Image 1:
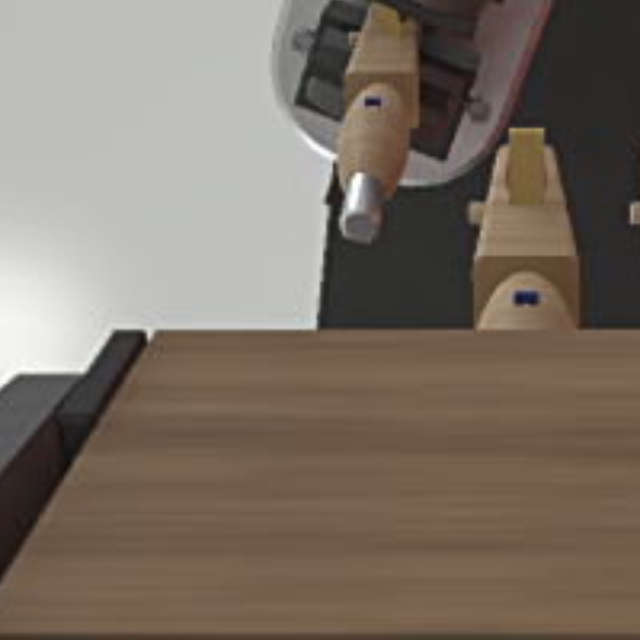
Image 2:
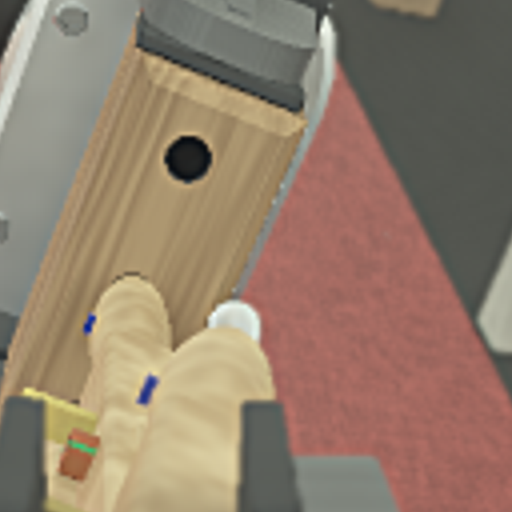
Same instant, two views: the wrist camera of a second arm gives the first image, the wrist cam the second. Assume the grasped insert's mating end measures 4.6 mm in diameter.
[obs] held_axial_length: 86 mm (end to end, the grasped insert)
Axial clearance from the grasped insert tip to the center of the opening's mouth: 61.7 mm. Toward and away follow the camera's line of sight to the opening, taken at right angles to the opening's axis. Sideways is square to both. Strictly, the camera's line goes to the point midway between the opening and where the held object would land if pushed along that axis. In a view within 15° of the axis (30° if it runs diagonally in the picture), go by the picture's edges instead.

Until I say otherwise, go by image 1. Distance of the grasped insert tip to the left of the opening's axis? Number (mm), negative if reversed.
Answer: 0.1
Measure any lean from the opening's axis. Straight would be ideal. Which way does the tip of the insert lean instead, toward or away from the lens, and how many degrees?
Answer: Away from the lens, 6°
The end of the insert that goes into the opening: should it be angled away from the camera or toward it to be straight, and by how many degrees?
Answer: Toward the camera, 6°
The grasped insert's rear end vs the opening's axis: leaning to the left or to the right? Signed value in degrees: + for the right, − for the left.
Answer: -4
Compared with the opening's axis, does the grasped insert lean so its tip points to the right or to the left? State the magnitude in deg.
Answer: Right, 4°
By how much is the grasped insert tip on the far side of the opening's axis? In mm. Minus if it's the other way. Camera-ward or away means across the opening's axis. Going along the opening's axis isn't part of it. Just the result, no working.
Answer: 3.2
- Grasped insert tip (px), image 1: (359, 227)
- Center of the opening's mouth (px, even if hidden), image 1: (292, 435)
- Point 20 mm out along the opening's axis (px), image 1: (324, 338)
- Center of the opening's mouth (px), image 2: (188, 159)
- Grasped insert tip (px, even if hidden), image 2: (235, 324)
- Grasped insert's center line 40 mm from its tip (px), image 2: (193, 473)
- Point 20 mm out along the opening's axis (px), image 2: (191, 202)
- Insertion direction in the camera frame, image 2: [0.02, -0.47, 0.88]
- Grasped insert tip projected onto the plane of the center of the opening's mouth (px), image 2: (215, 159)
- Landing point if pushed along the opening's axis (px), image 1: (279, 469)
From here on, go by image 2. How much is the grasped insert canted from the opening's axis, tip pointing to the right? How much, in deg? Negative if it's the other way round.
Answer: 6
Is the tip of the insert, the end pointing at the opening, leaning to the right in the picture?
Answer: Yes
